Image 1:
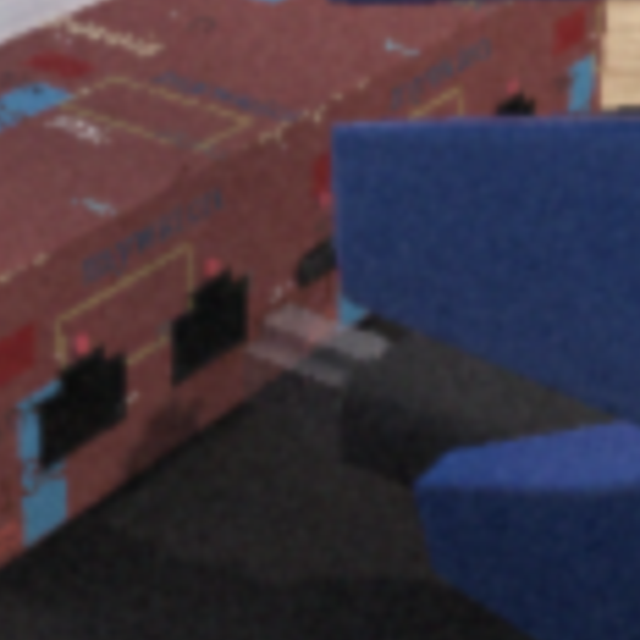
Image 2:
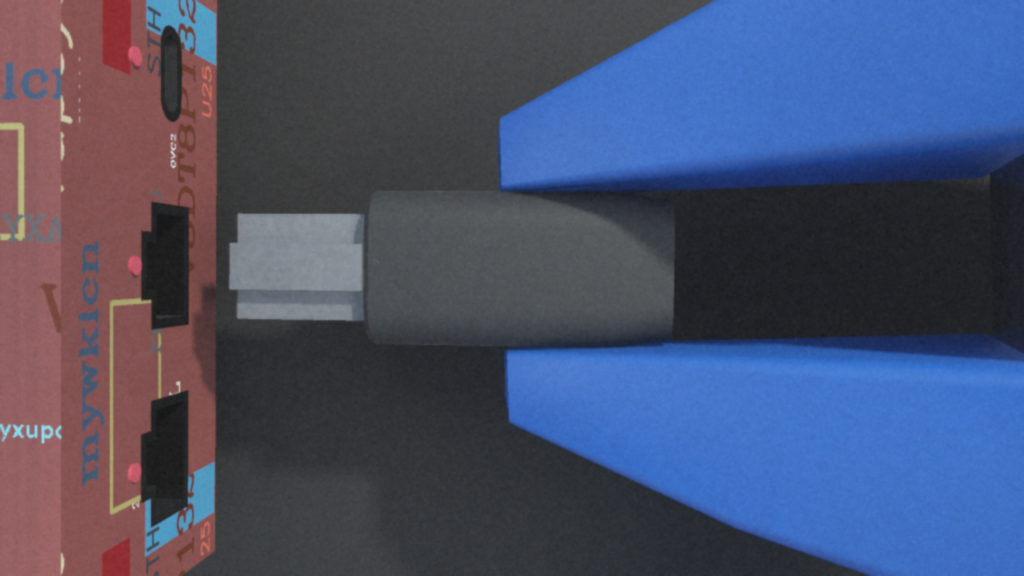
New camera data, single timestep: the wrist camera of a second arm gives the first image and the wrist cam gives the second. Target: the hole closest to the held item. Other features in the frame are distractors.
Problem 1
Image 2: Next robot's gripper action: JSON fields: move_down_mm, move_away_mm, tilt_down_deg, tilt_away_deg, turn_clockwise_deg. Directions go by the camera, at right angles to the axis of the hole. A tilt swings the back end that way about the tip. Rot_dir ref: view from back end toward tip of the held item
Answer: {"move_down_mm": 0.1, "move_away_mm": 0.0, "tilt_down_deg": 0, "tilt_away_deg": 0, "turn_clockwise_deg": 0}
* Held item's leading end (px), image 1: [272, 354]
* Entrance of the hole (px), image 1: [210, 330]
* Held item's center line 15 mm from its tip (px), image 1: [379, 395]
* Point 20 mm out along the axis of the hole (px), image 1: [349, 384]
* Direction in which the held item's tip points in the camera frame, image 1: [-0.82, -0.24, 0.52]
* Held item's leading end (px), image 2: [247, 266]
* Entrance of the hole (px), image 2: [170, 265]
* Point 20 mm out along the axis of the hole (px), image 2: [340, 267]
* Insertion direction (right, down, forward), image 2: [-1.00, -0.01, 0.09]
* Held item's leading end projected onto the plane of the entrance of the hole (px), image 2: [170, 265]
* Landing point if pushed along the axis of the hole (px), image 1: [210, 330]

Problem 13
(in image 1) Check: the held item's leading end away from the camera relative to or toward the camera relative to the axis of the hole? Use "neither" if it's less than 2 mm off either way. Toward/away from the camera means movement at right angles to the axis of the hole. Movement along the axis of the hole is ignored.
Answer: neither

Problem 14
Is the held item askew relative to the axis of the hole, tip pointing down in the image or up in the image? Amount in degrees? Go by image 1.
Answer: 0 degrees
